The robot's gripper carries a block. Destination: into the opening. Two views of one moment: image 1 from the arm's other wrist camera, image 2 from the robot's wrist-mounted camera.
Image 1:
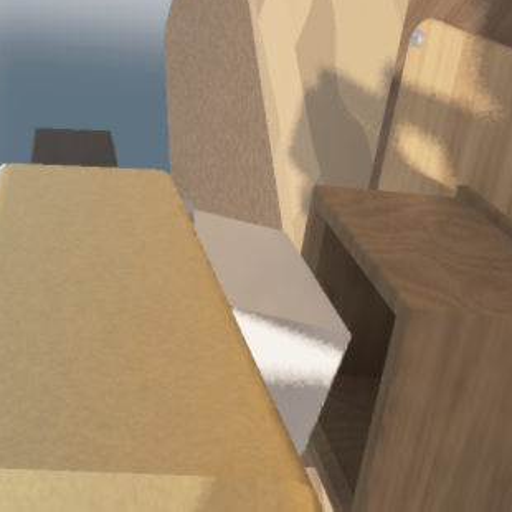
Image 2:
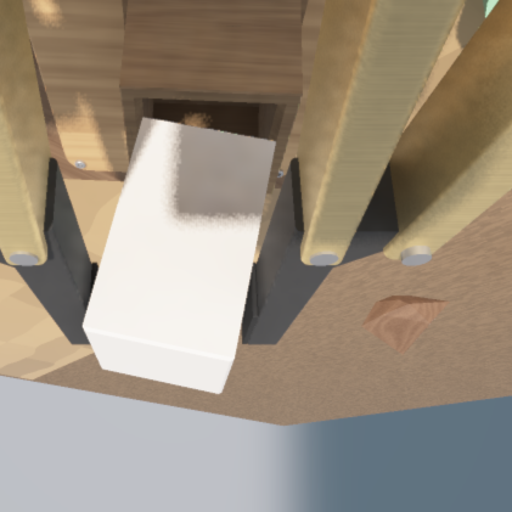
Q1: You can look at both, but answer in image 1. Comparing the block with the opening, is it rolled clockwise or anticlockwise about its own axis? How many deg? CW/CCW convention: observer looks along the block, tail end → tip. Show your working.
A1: Across its tip, its midline runs from [257, 432] to [316, 281]
Matched to the opening, that would run from [257, 432] to [316, 281]
So it's rolled about 0°
Answer: 0°

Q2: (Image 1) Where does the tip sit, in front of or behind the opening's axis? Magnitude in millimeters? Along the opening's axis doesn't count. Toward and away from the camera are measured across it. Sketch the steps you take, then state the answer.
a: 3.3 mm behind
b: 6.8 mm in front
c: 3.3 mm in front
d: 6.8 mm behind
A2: Image 1: tip at [286, 359], opening at [329, 348]
Image 2: tip at [205, 167], opening at [205, 148]
Let g be the gap along the axis, d the offset away from image 1's camera, and s the offset downward in image 1
s ≈ 2.3 mm
In image 1 it looks 7.2 mm out along the axis: 0.93 g + 0.36 d = 7.2
In image 2 it looks 0.2 mm across the axis (right is positive): 0.53 d + 0.85 s = 0.2
Solving: g = 9.0 mm, d = -3.3 mm
Answer: c

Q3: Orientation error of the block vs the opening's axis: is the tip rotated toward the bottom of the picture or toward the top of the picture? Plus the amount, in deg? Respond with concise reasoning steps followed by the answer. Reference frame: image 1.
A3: Tip at [286, 359]
10 mm back along its center line: [231, 346]
If it were straight, that would be at [229, 354]
The difference has a component of 8.0 px toward the top of the picture
At about 6.14 px/mm, that's 8.0 / 6.14 = 1.3 mm
Its tail end leans asin(1.3 / 10) = 7° that way, so its tip points toward the bottom of the picture
Answer: down, 7°

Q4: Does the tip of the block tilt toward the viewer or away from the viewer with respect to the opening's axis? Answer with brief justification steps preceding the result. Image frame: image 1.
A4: Tip at [286, 359]
10 mm back along its center line: [231, 346]
If it were straight, that would be at [229, 354]
The difference has a component of 1.5 px toward the viewer
At about 1.51 px/mm, that's 1.5 / 1.51 = 1.0 mm
Its tail end leans asin(1.0 / 10) = 6° that way, so its tip points away from the viewer
Answer: away

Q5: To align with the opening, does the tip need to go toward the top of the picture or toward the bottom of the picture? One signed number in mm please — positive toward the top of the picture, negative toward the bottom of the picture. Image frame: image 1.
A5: 2.3

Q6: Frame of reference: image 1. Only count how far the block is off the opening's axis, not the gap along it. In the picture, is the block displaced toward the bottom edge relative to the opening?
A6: Yes
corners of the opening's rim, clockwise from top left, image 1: [316, 219], [388, 319], [345, 503], [286, 370]
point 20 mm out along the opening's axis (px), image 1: [219, 339]
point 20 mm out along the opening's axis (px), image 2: [203, 211]
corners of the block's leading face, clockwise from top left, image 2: [146, 117], [273, 140], [255, 209], [151, 189]
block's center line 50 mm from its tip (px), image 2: [164, 341]
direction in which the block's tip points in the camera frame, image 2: [0.21, -0.92, 0.32]
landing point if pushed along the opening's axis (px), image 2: [206, 138]
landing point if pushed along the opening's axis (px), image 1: [337, 363]

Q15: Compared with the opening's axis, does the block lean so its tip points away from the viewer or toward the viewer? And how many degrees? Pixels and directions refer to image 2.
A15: away, 1°

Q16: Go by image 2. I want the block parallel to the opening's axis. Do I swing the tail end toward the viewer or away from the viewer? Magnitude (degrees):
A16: away, 1°
